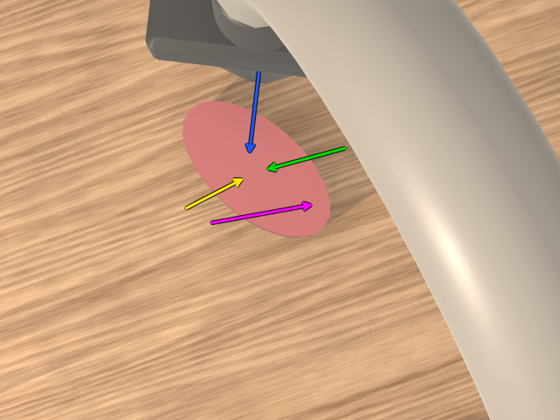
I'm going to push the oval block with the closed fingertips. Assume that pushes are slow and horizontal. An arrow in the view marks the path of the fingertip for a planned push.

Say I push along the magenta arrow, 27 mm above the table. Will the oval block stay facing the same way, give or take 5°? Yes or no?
No
